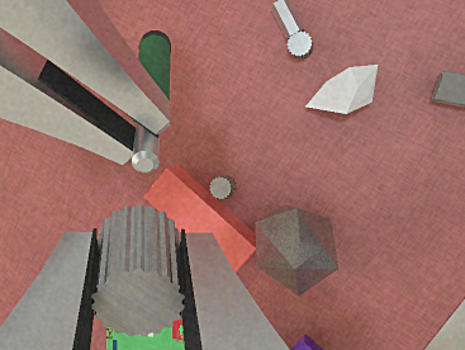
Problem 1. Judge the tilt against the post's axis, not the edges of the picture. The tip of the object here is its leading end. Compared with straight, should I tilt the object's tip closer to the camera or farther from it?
Closer to the camera.
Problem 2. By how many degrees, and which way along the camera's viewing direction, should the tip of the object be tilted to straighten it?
4° toward the camera
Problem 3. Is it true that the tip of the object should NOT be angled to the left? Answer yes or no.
yes
